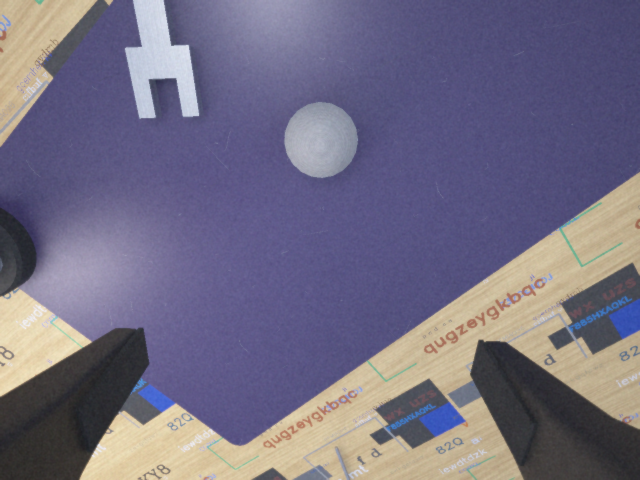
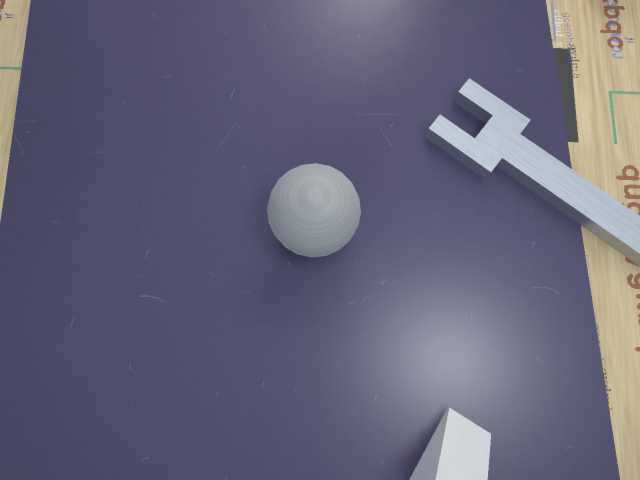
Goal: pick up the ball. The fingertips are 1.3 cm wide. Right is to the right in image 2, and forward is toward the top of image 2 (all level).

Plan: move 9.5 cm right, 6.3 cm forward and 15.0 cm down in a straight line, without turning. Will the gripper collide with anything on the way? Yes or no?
No
